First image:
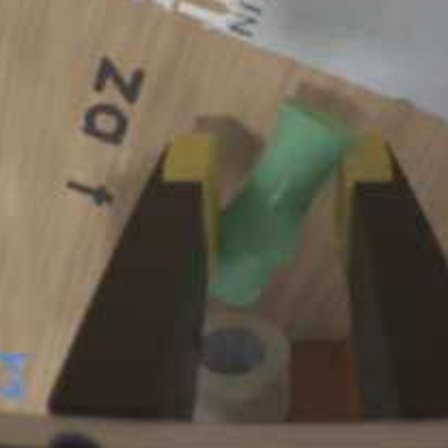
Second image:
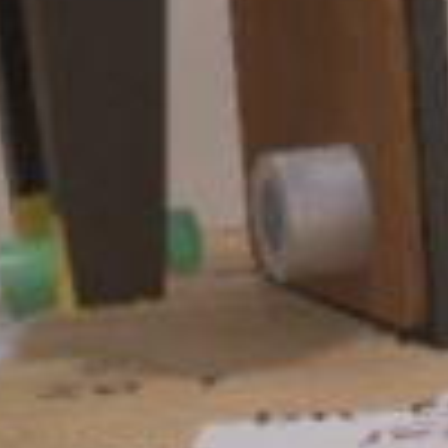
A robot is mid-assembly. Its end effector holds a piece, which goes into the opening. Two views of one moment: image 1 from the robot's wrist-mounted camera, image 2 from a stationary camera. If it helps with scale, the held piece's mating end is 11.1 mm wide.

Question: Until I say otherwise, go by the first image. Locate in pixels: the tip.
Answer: (225, 286)
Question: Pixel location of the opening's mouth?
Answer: (231, 350)
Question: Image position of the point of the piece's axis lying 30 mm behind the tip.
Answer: (313, 134)
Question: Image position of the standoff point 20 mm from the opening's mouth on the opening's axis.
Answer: (226, 262)
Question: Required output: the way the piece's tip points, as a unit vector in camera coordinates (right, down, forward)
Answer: [-0.48, 0.84, 0.25]
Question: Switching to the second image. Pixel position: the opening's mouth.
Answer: (271, 217)
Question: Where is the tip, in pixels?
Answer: (194, 235)
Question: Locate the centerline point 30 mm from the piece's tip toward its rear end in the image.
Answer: (27, 278)
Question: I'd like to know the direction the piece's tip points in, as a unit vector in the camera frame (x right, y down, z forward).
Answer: [0.94, -0.24, -0.25]
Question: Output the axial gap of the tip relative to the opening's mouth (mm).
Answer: 13.8 mm
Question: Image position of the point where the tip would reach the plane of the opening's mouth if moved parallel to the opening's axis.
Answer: (273, 225)
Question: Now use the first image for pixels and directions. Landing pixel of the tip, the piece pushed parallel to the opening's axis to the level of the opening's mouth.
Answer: (228, 345)
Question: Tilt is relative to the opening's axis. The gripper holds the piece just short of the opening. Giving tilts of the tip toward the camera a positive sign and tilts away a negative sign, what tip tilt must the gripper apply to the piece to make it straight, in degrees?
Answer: -10°
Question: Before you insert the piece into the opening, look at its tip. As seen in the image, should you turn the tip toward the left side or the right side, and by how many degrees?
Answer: The right side, 30 degrees
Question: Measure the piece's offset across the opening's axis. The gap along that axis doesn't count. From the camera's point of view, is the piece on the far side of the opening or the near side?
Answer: The far side
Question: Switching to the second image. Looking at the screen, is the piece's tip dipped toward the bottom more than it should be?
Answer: No
